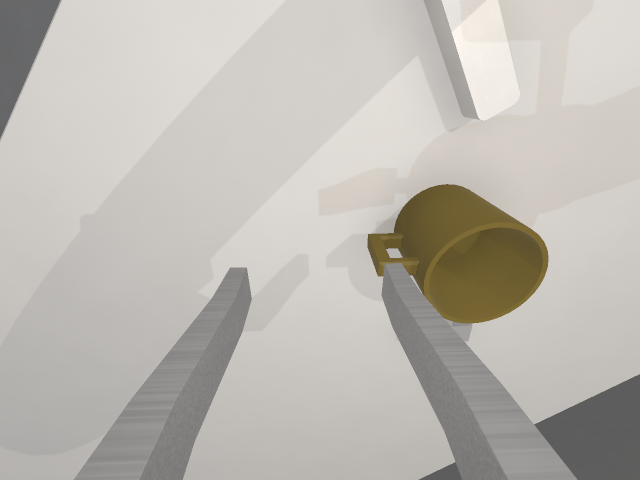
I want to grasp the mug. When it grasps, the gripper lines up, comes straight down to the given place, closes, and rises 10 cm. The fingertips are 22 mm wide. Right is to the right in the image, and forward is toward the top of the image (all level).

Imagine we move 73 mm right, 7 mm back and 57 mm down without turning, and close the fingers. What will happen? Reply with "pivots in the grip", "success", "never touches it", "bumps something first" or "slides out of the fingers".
success

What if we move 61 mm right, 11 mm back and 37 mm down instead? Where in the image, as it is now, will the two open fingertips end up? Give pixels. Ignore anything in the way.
[348, 263] and [455, 260]

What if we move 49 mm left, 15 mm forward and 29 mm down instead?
[176, 237] and [297, 234]
